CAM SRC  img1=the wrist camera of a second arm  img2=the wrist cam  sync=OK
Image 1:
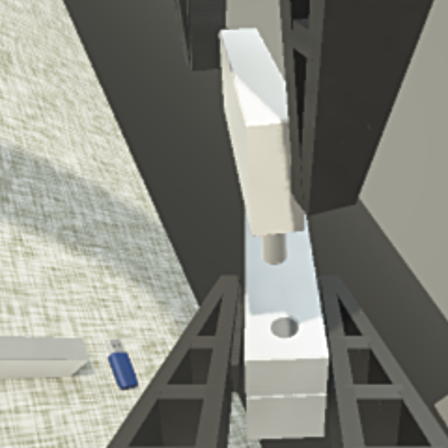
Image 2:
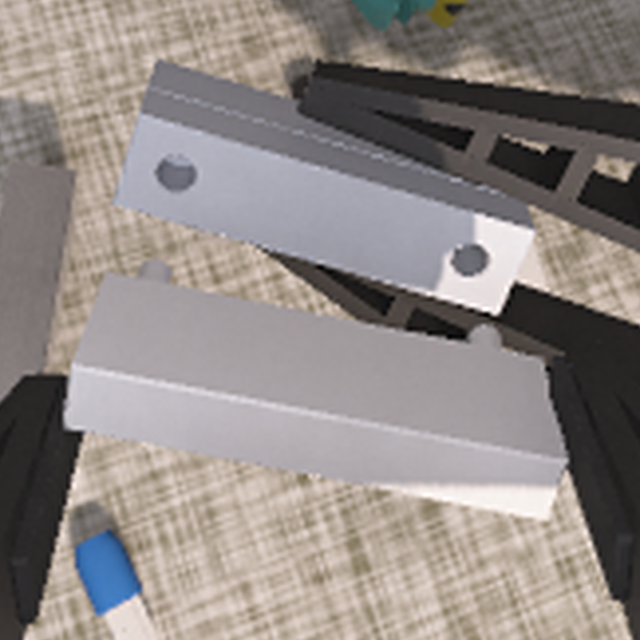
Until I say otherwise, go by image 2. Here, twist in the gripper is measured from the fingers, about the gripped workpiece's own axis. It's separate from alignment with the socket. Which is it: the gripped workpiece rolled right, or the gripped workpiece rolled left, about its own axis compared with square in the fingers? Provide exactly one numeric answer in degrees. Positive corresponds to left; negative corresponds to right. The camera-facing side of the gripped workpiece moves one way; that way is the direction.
-14
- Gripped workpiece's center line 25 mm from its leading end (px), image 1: [253, 87]
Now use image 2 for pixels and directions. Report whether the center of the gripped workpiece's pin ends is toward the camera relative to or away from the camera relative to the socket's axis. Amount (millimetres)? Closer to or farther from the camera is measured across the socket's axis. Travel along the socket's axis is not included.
Away, 4.5 mm
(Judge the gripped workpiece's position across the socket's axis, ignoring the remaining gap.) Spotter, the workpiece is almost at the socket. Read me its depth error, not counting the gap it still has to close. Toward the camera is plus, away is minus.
-4.5 mm
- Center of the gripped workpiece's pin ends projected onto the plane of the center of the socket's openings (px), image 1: [259, 254]
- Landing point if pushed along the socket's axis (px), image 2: [319, 246]
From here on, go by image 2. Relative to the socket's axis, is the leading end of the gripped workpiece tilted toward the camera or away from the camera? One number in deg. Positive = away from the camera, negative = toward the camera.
-1
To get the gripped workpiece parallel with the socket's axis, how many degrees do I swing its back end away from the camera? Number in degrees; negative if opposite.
-1
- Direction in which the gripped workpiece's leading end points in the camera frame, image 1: [0.02, 0.90, 0.44]
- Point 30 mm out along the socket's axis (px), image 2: [329, 331]
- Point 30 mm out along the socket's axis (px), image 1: [279, 137]
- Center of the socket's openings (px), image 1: [278, 252]
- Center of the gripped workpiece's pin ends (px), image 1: [258, 195]
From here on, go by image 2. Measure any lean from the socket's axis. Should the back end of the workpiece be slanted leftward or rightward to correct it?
It should be slanted rightward.
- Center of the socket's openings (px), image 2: [325, 219]
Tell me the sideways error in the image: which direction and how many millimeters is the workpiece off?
Left, 1.0 mm
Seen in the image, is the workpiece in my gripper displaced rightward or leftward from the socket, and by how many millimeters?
Leftward, 1.0 mm
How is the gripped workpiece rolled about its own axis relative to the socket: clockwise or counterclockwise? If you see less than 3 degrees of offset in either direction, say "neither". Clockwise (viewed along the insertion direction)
Counterclockwise
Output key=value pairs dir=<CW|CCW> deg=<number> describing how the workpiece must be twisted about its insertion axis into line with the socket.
dir=CW deg=7
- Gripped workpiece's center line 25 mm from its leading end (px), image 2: [315, 419]
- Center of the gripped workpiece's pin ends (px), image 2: [320, 303]
